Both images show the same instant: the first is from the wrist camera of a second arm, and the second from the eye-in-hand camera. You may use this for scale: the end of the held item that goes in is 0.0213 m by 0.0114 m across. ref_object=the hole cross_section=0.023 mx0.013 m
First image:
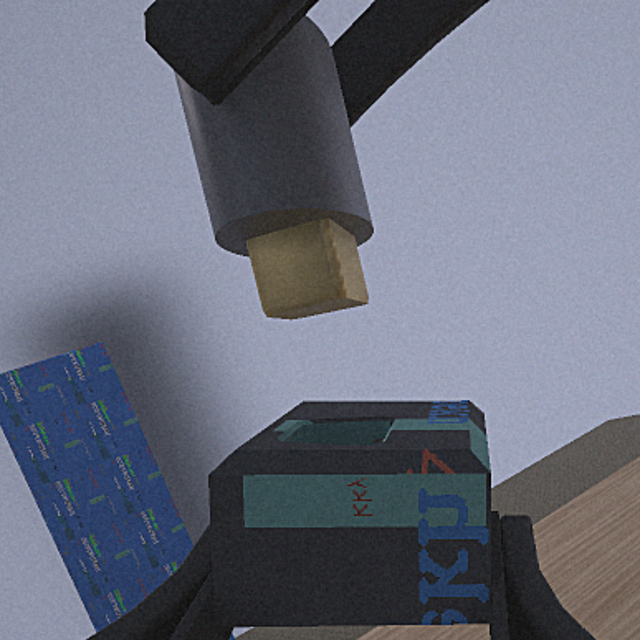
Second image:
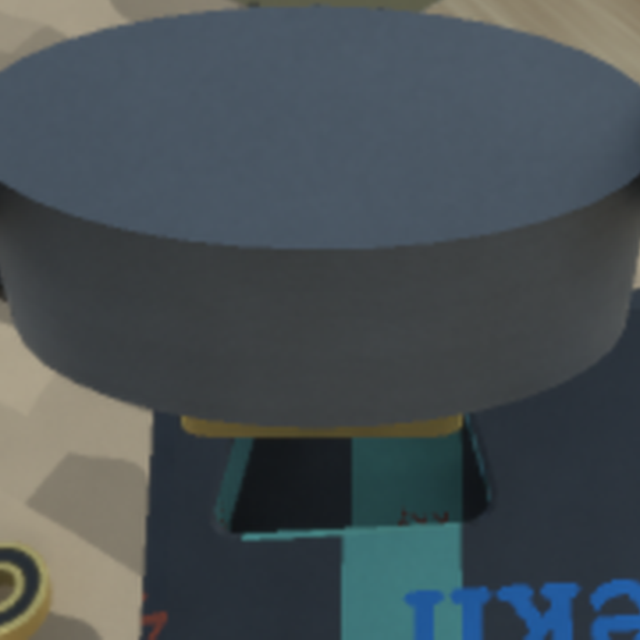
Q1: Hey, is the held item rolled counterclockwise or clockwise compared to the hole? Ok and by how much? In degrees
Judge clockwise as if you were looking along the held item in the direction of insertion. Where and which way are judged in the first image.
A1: Clockwise, 2°

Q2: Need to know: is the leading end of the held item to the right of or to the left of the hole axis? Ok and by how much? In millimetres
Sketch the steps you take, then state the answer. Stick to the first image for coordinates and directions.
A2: Tip at [318, 309], hole at [339, 429]
Gap along the axis ≈ 16.4 mm
Pushed straight in, it lands at [321, 430]
Its miss has a component of 17.8 px left
Scale that way ≈ 7.43 px/mm
Offset = 17.8 / 7.43 = 2.4 mm
=> Left, 2.4 mm

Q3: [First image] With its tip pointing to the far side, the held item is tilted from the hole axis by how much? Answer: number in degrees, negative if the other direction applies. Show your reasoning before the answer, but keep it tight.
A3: If it were straight, the held item would be seen about 88° from end-on
It's seen about 94° from end-on
Its tail end leans 94 - 88 = 6° to the far side, so its tip points to the near side
=> -6
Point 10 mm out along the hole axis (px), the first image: [338, 356]
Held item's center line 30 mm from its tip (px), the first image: [265, 87]
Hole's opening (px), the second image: [353, 445]
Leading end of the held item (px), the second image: [326, 369]
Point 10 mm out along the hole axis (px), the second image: [343, 418]
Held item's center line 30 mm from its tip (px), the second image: [320, 157]
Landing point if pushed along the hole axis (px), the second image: [343, 418]
